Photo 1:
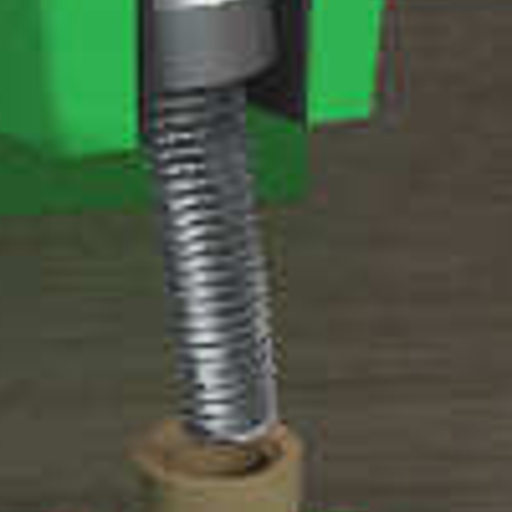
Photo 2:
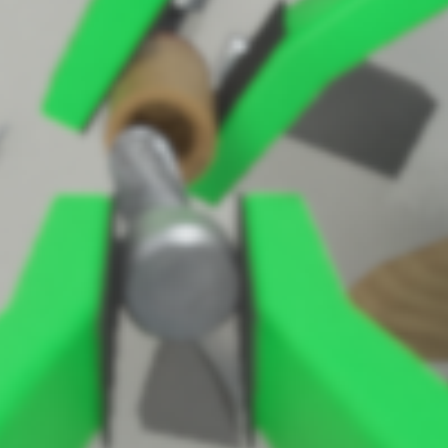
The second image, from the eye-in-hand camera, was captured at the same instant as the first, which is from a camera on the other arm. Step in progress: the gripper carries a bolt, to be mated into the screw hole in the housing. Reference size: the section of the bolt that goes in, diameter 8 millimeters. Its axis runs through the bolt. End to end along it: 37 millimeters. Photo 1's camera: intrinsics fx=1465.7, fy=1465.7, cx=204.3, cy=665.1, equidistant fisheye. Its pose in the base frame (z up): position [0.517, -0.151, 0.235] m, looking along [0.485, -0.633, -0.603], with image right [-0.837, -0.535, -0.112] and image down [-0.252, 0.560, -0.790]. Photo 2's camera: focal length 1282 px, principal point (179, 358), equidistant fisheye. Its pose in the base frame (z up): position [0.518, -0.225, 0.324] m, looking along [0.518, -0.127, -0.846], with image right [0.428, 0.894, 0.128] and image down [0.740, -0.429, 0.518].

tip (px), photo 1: (231, 421)
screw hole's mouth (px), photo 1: (215, 447)
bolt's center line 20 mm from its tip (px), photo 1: (204, 196)
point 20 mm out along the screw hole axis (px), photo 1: (219, 210)
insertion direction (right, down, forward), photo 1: [-0.01, 0.82, 0.58]
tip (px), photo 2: (137, 158)
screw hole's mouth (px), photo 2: (159, 140)
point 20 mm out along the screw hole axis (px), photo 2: (158, 203)
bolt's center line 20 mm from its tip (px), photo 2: (159, 220)
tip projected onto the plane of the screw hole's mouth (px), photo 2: (137, 155)
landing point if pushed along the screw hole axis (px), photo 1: (230, 430)
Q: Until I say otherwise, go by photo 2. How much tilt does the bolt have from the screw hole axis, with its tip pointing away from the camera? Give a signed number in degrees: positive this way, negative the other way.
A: 0.8
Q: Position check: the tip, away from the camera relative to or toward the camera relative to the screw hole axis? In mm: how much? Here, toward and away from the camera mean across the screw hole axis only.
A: away, 2 mm
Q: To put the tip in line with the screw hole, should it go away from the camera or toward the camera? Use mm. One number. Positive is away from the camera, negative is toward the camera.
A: -2
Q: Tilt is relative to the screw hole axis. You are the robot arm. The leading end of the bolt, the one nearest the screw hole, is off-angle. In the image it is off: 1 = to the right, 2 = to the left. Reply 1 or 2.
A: 2
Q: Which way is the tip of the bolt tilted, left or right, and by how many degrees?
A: Left, 8.2 degrees
